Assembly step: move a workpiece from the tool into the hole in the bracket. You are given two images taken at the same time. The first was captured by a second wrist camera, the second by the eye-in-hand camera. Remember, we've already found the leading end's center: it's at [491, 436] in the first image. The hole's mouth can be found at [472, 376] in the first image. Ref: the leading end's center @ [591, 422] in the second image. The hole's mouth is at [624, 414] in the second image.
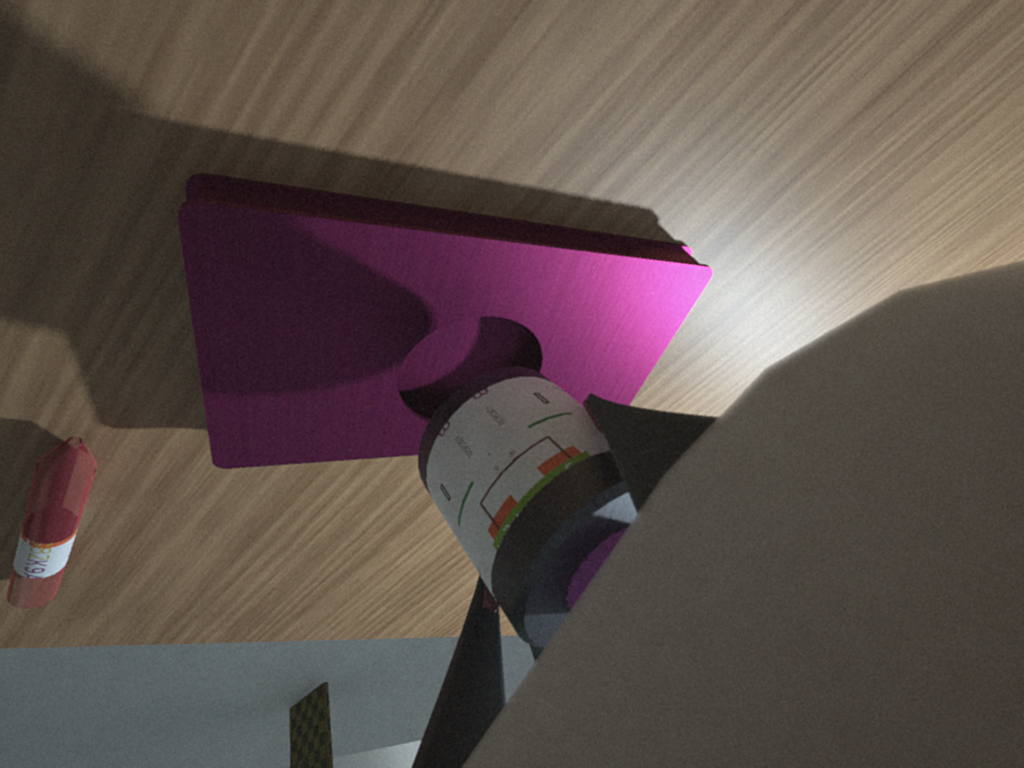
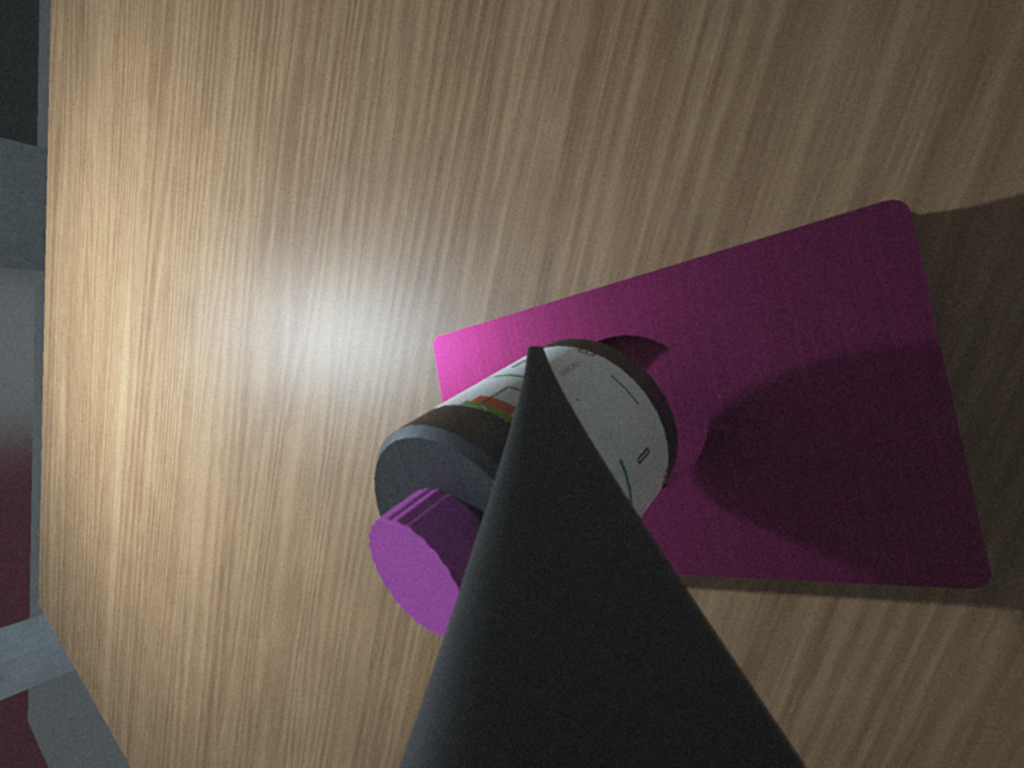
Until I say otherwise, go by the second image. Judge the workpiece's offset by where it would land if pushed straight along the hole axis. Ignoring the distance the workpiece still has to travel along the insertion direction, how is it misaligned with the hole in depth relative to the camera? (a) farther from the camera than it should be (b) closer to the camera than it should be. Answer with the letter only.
b
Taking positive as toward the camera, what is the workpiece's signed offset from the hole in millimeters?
+1.0 mm
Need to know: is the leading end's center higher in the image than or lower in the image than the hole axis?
Higher
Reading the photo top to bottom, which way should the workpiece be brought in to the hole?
Toward the bottom
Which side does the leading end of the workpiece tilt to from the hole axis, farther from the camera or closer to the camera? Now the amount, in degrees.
Closer, 11°
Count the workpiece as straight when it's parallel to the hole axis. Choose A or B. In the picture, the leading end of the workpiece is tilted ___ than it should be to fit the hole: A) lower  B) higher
B
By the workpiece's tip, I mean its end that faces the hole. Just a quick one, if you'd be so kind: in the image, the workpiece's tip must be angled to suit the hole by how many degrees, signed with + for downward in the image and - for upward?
+15°
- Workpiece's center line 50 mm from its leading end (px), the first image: [576, 530]
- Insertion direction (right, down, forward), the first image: [-0.31, -0.69, 0.65]
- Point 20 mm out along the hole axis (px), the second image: [603, 421]
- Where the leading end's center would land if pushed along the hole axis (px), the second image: [626, 411]
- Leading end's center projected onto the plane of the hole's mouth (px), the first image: [470, 377]
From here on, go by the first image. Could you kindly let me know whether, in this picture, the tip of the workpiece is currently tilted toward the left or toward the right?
The tip is tilted toward the left.
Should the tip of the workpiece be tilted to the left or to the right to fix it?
The tip should be tilted to the right.
